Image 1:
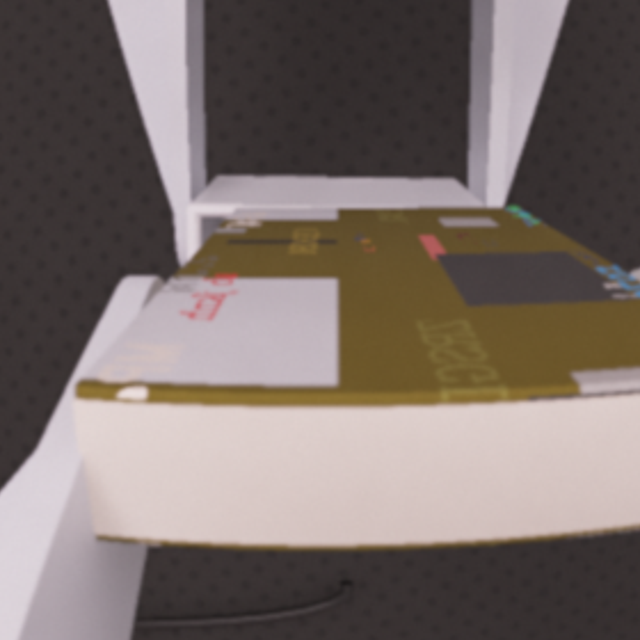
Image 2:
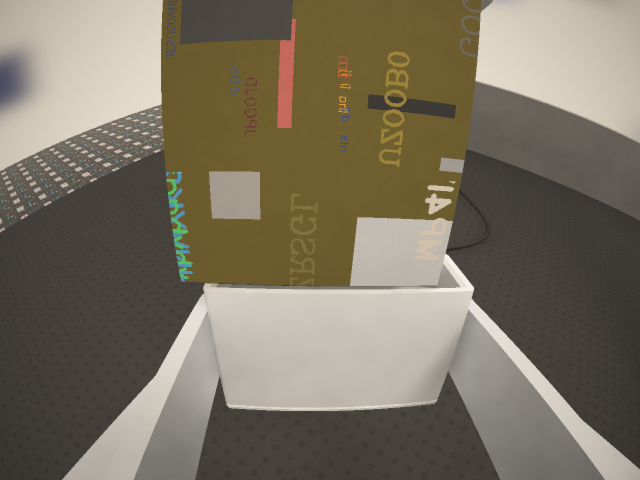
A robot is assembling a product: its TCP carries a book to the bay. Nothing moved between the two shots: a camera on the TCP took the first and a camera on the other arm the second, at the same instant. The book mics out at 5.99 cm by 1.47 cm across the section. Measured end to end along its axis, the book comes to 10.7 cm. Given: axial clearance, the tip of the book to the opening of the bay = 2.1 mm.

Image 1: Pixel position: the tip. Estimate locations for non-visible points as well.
[377, 241]
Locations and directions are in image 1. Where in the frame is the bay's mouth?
[339, 255]
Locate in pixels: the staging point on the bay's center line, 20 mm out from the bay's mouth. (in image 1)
[342, 280]
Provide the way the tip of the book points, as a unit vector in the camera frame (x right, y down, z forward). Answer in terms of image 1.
[-0.04, -0.08, 1.00]
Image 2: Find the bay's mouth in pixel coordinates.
[341, 271]
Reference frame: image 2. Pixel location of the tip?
[310, 270]
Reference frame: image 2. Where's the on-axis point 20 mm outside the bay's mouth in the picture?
[345, 195]
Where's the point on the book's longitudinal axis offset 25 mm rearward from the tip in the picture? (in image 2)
[314, 169]
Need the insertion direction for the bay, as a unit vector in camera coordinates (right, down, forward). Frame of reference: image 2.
[-0.03, 0.92, 0.40]
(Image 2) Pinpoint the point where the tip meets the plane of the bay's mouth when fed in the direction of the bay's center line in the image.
[310, 277]
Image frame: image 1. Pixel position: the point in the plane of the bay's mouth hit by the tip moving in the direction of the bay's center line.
[376, 239]
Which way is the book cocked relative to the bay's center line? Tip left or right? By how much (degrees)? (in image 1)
1.1° right
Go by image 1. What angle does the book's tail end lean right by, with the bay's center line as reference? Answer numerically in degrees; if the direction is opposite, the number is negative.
-1.1
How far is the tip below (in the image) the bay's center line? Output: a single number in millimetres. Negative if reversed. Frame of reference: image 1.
-3.4
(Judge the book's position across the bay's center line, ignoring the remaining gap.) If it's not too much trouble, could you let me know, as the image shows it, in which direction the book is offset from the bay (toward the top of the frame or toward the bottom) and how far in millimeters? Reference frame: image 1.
Toward the top of the frame, 3.4 mm
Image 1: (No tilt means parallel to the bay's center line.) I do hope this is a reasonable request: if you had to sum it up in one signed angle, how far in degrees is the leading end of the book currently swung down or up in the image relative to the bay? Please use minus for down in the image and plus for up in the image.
-2.5°
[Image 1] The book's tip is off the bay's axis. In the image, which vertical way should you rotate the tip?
Up
